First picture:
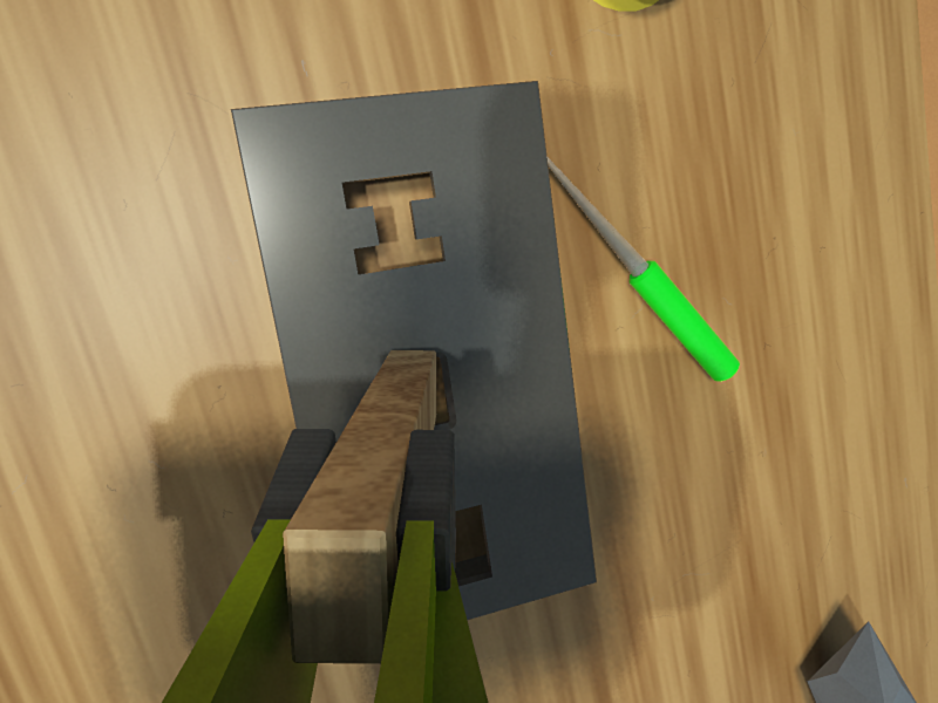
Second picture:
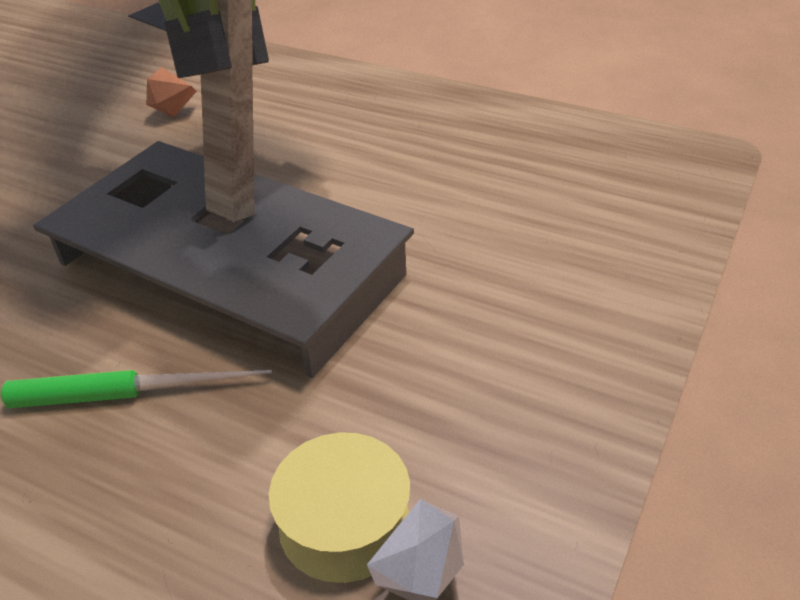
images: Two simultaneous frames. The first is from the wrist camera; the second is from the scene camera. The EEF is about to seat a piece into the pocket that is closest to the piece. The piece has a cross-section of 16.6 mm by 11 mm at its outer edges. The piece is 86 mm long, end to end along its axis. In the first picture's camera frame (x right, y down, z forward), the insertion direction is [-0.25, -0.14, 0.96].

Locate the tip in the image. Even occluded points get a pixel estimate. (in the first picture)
x=413, y=383

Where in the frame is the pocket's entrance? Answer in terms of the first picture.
x=423, y=395

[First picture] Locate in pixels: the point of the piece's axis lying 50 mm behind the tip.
x=383, y=468

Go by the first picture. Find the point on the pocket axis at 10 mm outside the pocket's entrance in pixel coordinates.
x=431, y=404

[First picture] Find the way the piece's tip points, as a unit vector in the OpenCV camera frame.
[0.01, -0.23, 0.97]

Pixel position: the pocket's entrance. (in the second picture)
x=219, y=217

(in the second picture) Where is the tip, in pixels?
x=230, y=213

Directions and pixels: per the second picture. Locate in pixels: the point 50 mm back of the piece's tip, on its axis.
x=226, y=86

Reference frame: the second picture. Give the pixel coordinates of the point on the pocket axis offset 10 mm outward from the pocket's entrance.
x=215, y=196

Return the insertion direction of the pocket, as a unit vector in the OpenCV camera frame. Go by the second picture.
[0.04, 0.73, 0.68]

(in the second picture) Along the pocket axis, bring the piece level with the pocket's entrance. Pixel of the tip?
x=231, y=217

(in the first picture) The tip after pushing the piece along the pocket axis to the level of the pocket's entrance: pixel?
x=412, y=381

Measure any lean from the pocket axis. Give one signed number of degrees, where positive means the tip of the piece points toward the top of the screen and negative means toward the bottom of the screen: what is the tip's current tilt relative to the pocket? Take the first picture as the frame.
5

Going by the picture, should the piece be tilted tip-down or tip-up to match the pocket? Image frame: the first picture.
tip-down

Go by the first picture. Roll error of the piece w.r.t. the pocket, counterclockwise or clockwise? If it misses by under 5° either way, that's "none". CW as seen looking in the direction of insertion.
clockwise

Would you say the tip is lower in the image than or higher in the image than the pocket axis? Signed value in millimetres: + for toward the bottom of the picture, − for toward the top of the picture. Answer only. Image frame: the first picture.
-3.6

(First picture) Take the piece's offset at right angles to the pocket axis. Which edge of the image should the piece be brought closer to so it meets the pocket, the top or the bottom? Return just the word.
bottom

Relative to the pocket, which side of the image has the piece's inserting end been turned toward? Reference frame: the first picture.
Right

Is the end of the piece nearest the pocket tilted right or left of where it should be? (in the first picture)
right

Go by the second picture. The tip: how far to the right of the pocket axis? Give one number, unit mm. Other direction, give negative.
4.3

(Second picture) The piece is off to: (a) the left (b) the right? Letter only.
b
